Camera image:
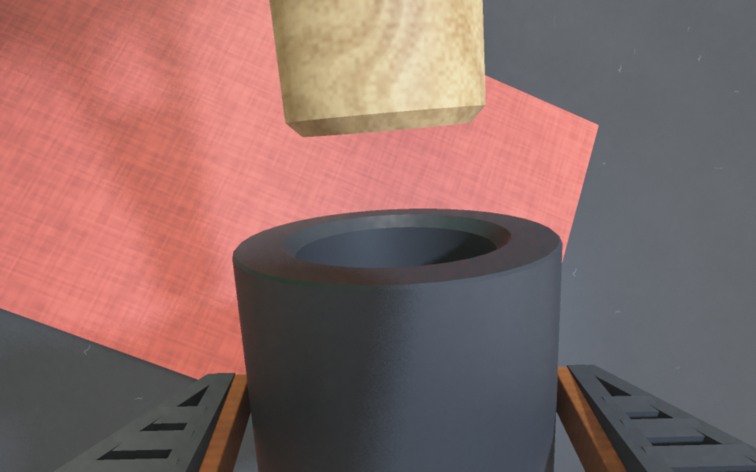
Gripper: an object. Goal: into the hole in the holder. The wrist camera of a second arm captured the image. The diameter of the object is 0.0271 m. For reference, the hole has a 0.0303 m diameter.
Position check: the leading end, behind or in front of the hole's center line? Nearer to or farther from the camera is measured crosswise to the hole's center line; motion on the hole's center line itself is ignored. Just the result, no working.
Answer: In front
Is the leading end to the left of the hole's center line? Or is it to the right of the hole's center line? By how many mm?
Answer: 0.6 mm left
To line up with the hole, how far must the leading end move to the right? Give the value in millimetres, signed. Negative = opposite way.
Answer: 0.6
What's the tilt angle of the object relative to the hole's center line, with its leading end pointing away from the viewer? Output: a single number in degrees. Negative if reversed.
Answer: 1
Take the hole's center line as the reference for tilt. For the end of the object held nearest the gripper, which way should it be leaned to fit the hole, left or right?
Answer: right
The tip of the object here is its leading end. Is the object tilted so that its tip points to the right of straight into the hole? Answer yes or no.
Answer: yes
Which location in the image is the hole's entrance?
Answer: (394, 235)
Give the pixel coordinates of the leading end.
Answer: (385, 129)
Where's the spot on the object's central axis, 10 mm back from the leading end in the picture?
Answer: (379, 52)
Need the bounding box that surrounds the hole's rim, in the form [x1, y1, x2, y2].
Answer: [295, 216, 496, 262]
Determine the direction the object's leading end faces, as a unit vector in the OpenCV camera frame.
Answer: [0.09, 0.97, 0.23]
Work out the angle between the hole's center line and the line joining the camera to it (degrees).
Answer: 77
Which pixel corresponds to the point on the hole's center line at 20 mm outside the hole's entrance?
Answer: (388, 98)
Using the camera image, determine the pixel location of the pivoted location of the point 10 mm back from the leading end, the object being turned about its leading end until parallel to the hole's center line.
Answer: (382, 52)
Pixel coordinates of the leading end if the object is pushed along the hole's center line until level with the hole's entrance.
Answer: (390, 239)
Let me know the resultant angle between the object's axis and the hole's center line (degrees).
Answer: 2
